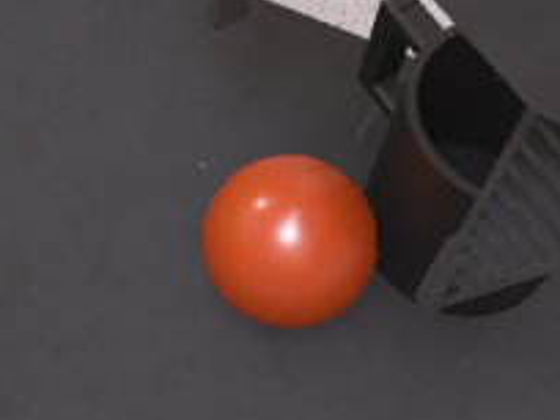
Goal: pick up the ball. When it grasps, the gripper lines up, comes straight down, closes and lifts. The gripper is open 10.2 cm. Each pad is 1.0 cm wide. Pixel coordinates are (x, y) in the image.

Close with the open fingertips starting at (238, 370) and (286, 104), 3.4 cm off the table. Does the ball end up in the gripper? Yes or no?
Yes
